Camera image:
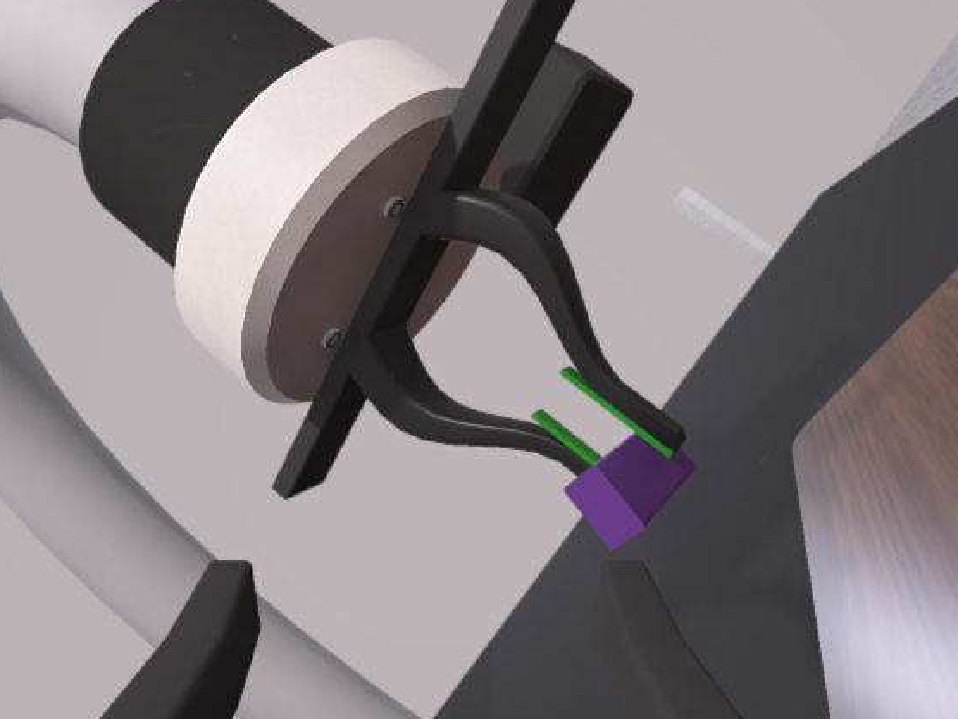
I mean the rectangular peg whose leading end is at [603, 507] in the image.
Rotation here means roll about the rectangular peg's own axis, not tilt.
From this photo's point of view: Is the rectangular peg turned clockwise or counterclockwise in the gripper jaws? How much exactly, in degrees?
Clockwise, 14 degrees
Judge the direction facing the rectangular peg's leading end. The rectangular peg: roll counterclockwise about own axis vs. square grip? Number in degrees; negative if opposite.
-14
